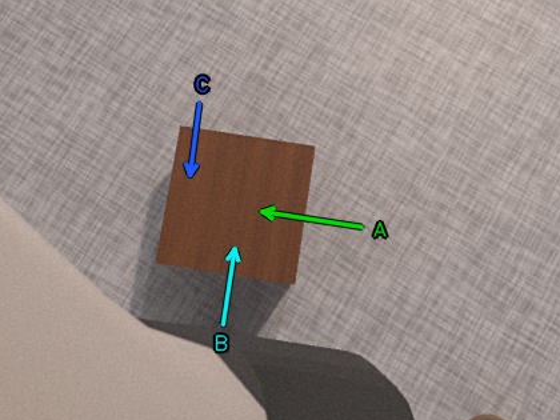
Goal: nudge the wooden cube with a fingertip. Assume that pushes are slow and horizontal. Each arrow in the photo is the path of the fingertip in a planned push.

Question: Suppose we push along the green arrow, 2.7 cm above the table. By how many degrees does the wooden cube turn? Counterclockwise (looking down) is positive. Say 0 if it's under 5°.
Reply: 0

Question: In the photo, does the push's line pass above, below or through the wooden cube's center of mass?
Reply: Through it

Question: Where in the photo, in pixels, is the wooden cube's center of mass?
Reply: (239, 209)

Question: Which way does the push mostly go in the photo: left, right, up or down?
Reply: left

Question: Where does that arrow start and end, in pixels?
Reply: From (361, 226) to (262, 211)
